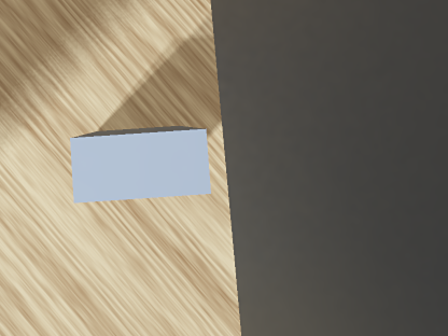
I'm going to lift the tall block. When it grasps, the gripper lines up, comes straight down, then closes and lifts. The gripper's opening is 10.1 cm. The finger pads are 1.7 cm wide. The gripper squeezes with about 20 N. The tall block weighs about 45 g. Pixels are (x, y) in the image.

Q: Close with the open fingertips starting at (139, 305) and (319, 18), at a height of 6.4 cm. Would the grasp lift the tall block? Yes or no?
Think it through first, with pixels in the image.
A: Way in: clear.
The fingers overlap it by 2.4 cm from their tips.
They only catch its edge, so the first finger pushes it aside.
Answer: No
